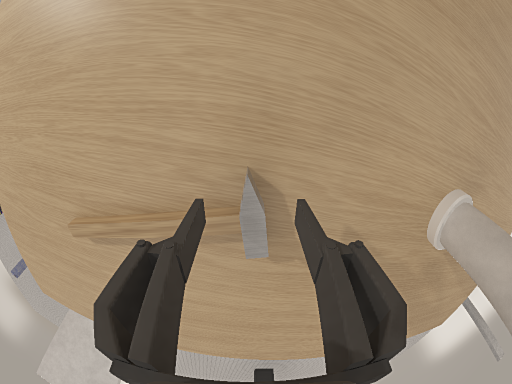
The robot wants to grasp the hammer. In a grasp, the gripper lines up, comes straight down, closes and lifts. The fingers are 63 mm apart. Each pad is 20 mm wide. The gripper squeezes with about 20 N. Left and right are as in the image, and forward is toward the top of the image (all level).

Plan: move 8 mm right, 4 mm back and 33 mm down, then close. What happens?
It's held firmly, and lifts cleanly.
